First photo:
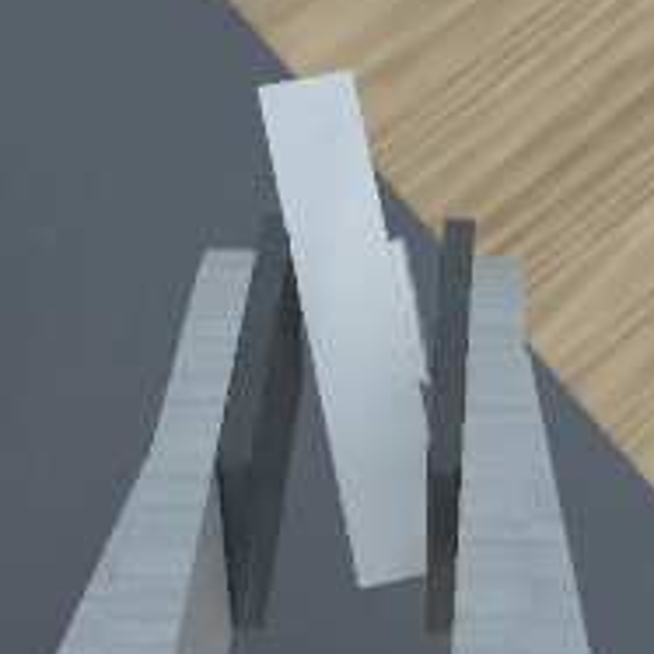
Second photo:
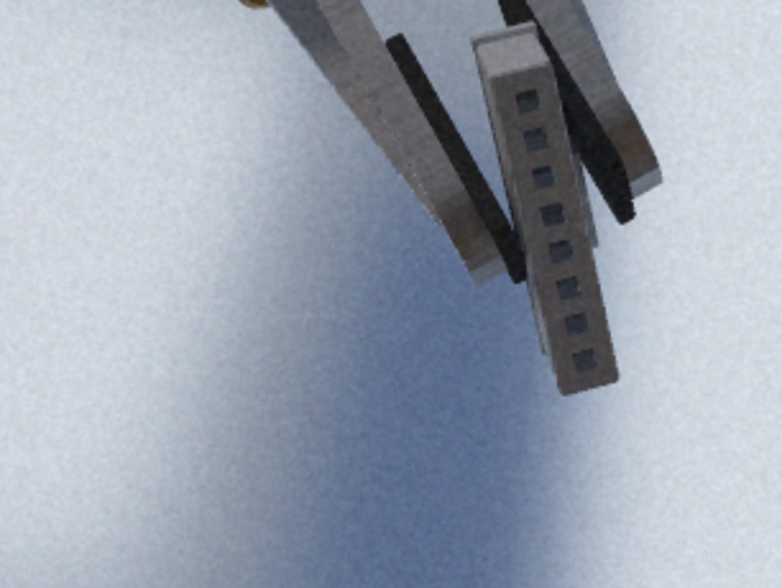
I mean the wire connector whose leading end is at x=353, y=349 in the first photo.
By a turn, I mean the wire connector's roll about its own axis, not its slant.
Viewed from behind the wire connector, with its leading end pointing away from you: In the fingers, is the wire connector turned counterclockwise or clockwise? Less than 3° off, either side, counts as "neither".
counterclockwise
